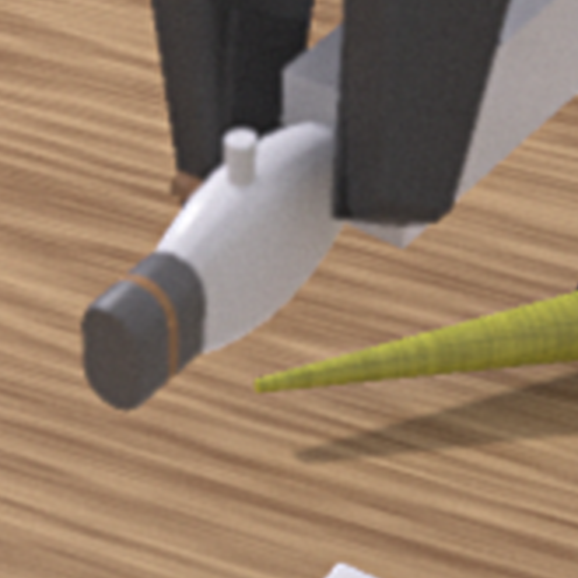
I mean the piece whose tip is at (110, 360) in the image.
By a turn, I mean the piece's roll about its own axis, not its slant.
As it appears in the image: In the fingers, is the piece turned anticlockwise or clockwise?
clockwise

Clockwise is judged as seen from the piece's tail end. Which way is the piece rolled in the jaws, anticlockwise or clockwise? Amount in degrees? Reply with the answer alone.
anticlockwise, 28 degrees

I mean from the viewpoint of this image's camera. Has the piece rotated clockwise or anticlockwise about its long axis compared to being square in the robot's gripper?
clockwise
